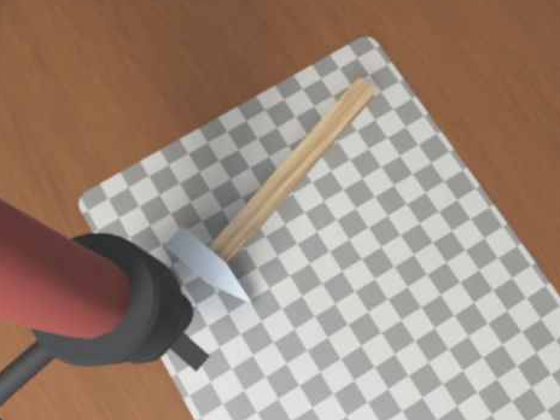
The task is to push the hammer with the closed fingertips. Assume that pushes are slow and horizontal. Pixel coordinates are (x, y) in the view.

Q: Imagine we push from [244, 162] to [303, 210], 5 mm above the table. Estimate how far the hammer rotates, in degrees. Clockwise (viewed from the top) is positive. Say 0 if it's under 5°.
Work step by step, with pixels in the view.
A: In the view, it goes mostly right.
The center of mass is at [218, 250].
The push's line passes above the center of mass.
Pushing right, above the center of mass, turns it clockwise.
Answer: 32
